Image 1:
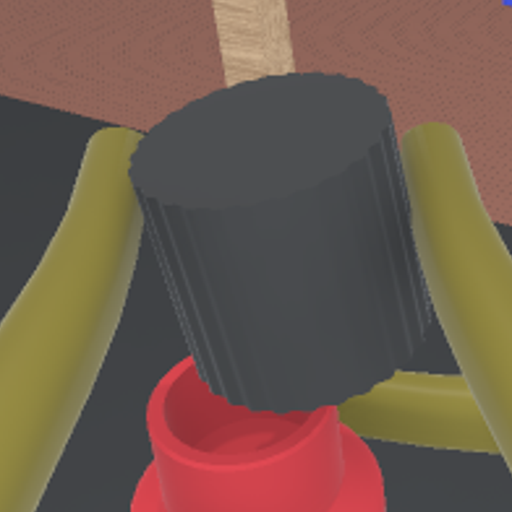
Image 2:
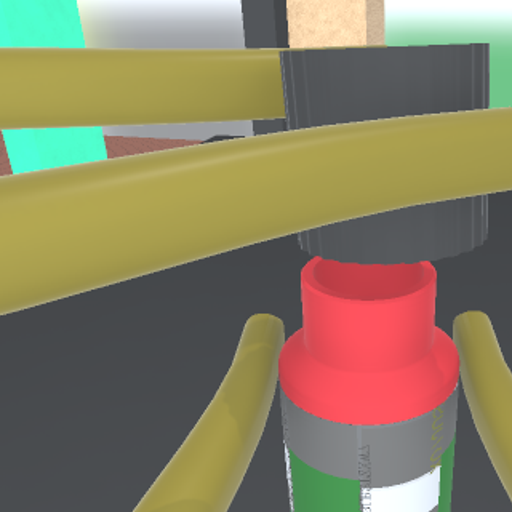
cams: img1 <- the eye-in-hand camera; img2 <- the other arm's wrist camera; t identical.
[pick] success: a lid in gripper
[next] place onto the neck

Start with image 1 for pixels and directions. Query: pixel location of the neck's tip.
[241, 396]
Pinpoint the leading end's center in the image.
[312, 326]
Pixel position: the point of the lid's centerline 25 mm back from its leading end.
[266, 160]
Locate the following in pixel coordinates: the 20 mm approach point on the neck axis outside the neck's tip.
[221, 273]
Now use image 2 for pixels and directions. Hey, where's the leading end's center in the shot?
[393, 235]
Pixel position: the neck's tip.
[368, 270]
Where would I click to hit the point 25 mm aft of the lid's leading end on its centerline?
[385, 72]
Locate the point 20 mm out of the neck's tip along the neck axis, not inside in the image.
[367, 162]
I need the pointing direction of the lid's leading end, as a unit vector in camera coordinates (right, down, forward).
[0.04, 0.93, 0.37]
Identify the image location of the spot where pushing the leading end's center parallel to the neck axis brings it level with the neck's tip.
[392, 293]
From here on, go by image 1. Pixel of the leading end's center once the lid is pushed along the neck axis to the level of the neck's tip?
[319, 389]
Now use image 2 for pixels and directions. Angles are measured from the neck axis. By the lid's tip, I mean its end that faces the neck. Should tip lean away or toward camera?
away
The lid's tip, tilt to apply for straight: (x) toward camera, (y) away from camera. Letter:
y
